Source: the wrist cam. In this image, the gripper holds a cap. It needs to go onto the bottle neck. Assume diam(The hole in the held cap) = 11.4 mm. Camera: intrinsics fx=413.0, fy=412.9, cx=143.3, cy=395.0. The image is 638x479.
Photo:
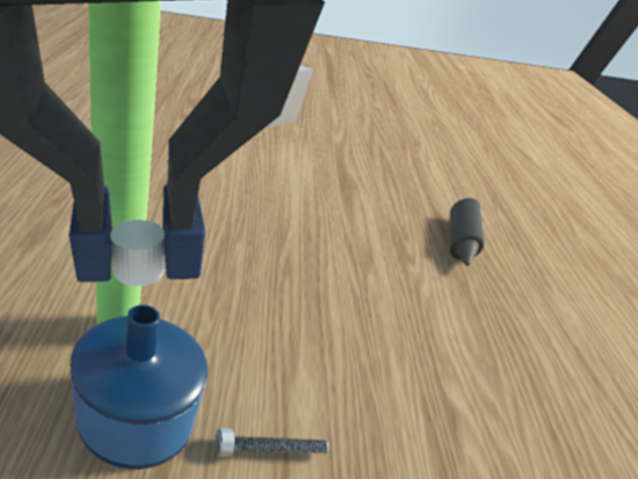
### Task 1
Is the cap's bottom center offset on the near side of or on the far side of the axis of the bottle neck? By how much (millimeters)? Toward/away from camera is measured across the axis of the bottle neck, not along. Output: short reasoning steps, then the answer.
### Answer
Bottom at (138,270), bottle neck at (143,314)
Gap along the axis ≈ 10.6 mm
Pushed straight on, it lands at (136,297)
Its miss has a component of 16.3 px to the far side
Scale that way ≈ 2.08 px/mm
Offset = 16.3 / 2.08 = 7.8 mm
Answer: Far side, 7.8 mm
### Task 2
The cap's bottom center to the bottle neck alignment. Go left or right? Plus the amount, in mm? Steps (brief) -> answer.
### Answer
Bottom at (138,270), bottle neck at (143,314)
Gap along the axis ≈ 10.6 mm
Pushed straight on, it lands at (136,297)
Its miss has a component of 8.3 px left
Scale that way ≈ 3.13 px/mm
Offset = 8.3 / 3.13 = 2.7 mm
Answer: Right, 2.7 mm
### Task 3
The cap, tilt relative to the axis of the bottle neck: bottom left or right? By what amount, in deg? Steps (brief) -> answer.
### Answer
Bottom at (138,270)
10 mm back along its center line: (137,241)
If it were straight, that would be at (140,240)
The difference has a component of 3.0 px left
At about 3.5 px/mm, that's 3.0 / 3.5 = 0.9 mm
Its tail end leans asin(0.9 / 10) = 5° that way, so its bottom points right
Answer: Right, 5°
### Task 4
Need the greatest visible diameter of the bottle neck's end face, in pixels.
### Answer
33 px
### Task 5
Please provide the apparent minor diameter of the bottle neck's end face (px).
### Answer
22 px
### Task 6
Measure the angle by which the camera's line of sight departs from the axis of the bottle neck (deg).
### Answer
48°
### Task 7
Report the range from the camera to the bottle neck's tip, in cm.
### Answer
13.2 cm
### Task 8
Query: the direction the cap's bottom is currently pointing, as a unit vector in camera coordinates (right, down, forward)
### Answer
[0.02, 0.59, 0.80]
